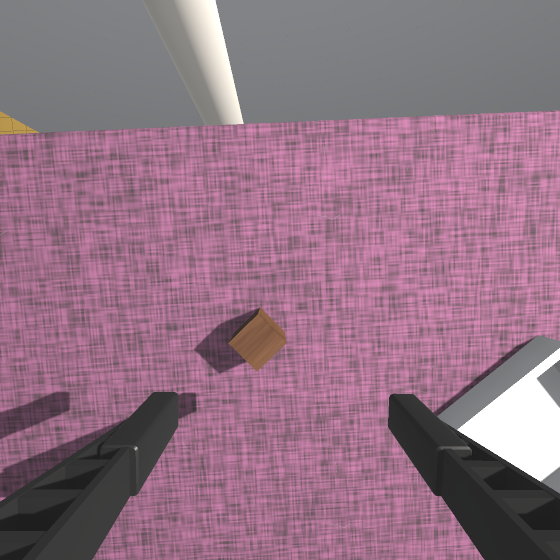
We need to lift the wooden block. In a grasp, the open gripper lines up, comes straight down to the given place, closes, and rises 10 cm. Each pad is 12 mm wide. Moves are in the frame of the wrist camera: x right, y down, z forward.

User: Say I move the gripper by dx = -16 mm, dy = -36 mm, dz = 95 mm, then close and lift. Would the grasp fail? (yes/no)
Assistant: yes

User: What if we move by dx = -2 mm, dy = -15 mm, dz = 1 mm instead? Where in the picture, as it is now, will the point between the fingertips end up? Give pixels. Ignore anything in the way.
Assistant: [279, 371]

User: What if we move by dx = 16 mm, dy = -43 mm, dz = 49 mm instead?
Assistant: [310, 294]

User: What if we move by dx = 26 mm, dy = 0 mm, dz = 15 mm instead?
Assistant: [340, 393]

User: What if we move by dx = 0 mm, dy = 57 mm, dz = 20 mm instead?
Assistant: [283, 510]

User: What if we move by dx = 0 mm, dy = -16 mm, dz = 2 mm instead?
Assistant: [284, 369]

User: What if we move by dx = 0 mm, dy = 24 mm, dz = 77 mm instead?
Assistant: [282, 389]

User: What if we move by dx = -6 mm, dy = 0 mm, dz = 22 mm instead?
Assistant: [270, 387]

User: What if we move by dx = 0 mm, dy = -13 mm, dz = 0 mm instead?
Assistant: [284, 377]
